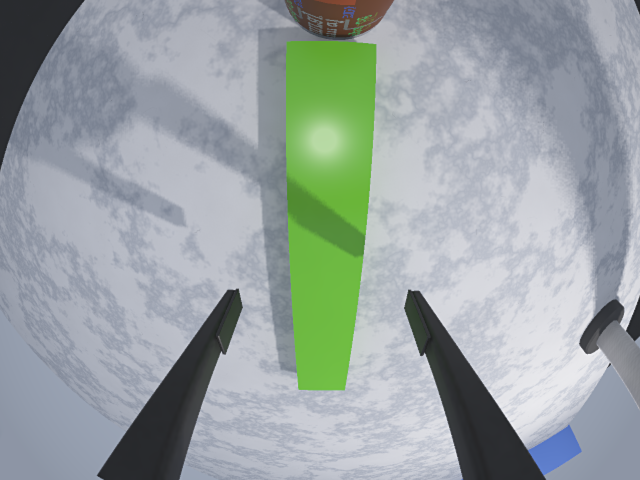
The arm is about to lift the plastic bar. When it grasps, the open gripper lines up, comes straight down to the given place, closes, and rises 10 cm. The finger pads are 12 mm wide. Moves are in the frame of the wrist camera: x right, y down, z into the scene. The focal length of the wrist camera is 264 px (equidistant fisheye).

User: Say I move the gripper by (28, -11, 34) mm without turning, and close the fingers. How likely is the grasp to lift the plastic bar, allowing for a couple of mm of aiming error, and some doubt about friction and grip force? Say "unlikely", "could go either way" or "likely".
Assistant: unlikely

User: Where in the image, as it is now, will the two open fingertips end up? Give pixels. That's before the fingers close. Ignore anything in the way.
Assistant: (302, 269) and (431, 268)

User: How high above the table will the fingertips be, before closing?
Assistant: 9 mm
